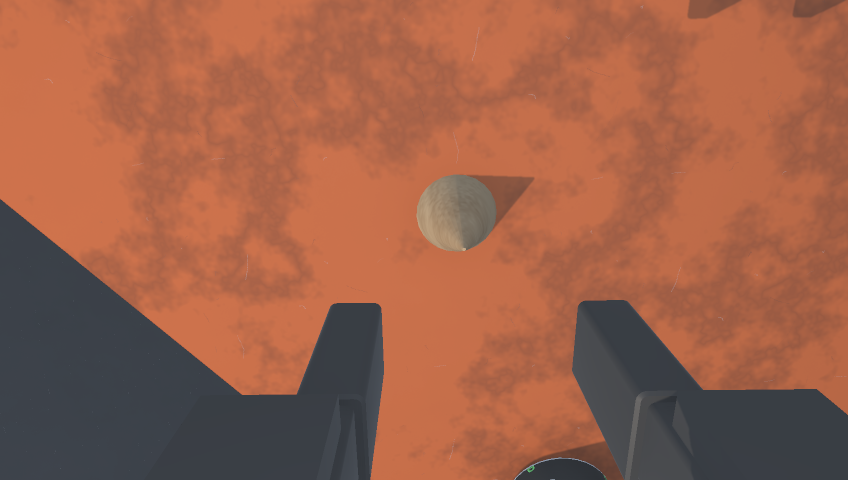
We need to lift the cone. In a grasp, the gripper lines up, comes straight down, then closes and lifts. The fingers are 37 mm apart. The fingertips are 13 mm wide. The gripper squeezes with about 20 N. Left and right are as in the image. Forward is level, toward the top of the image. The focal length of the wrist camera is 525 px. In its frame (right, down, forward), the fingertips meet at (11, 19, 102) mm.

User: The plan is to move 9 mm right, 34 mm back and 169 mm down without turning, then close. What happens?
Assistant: It's held firmly, and lifts cleanly.

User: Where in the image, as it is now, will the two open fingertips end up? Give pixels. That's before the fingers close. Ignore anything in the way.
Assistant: (426, 234) and (497, 233)

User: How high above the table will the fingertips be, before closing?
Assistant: 34 mm
